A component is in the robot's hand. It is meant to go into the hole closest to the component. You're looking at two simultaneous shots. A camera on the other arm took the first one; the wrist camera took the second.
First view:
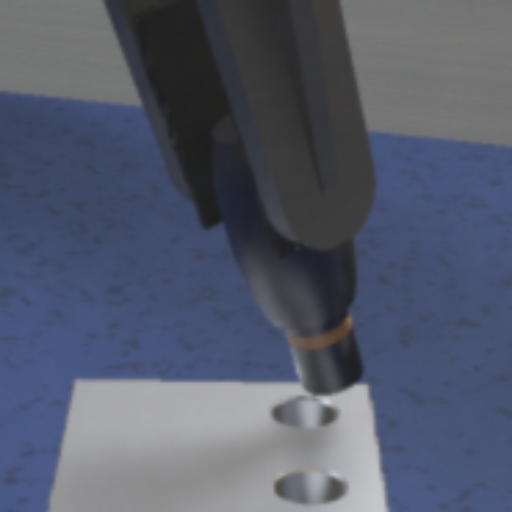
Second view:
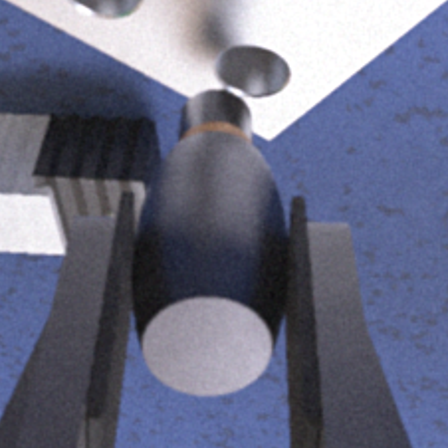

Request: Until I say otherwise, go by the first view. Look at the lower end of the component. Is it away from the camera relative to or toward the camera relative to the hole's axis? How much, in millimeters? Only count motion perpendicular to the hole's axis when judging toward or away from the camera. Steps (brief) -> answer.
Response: The first view: tip at [333, 378], hole at [304, 411]
The second view: tip at [216, 117], hole at [252, 72]
Let g be the gap along the axis, d the offset away from the first view's camera, and s the offset to the right in the first view
s ≈ 4.6 mm
In the first view it looks 5.4 mm out along the axis: 0.9 g + 0.43 d = 5.4
In the second view it looks -4.3 mm across the axis (right is positive): 0.83 d - 0.55 s = -4.3
Solving: g = 7.0 mm, d = -2.1 mm
=> Toward, 2.1 mm
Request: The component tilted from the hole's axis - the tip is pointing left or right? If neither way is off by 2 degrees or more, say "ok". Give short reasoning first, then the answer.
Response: Tip at [333, 378]
20 mm back along its center line: [300, 266]
If it were straight, that would be at [338, 257]
The difference has a component of 36.9 px left
At about 6.47 px/mm, that's 36.9 / 6.47 = 5.7 mm
Its back end leans asin(5.7 / 20) = 17° that way, so its tip points right
=> Right
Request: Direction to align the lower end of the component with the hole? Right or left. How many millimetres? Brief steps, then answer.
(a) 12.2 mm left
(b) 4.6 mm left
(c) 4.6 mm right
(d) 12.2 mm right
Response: Tip at [333, 378], hole at [304, 411]
Gap along the axis ≈ 7.0 mm
Pushed straight in, it lands at [332, 418]
Its miss has a component of 27.8 px right
Scale that way ≈ 6.01 px/mm
Offset = 27.8 / 6.01 = 4.6 mm
=> b
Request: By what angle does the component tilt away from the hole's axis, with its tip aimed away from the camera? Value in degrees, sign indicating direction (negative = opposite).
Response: 6
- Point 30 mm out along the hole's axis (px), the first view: [309, 232]
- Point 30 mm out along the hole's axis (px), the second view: [228, 251]
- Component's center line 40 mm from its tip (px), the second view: [207, 326]
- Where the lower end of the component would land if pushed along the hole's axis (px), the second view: [222, 80]
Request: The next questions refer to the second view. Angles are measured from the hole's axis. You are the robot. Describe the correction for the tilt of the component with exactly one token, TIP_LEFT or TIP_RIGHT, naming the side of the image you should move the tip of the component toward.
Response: TIP_RIGHT
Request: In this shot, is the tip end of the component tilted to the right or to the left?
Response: It's tilted to the left.
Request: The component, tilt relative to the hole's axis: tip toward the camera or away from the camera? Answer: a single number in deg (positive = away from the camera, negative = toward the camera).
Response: 17
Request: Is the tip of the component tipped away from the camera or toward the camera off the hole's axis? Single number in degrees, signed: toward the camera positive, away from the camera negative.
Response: -17
